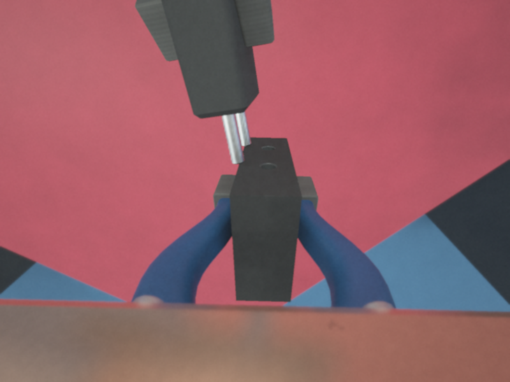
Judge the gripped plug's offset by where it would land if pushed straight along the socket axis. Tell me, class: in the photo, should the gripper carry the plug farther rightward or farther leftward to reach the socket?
It should carry it farther rightward.
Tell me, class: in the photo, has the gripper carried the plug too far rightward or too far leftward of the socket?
It has carried it too far leftward.
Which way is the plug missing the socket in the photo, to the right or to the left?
It's missing it to the left.
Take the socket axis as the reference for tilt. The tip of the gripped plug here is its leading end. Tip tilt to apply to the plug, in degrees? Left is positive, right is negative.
+9°
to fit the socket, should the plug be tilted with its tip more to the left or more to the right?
left
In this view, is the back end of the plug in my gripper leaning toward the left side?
Yes
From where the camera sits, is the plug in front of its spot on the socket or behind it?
behind
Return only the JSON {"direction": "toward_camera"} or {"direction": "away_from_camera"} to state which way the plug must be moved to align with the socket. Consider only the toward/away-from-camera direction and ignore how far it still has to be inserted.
{"direction": "toward_camera"}
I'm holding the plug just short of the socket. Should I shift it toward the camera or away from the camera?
I should shift it toward the camera.
